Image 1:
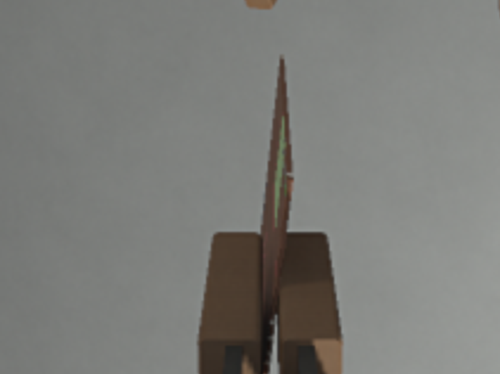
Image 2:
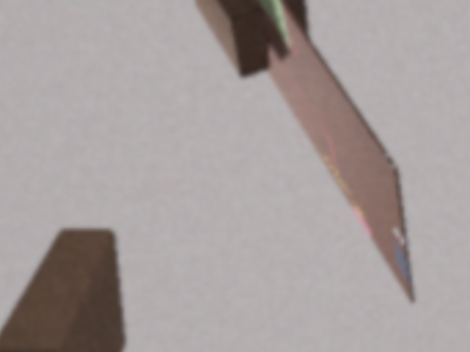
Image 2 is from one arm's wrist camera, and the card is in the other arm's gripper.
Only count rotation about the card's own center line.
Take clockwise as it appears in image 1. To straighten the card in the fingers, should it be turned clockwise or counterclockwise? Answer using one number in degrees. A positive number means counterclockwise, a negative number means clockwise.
6
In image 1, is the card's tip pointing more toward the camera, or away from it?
away
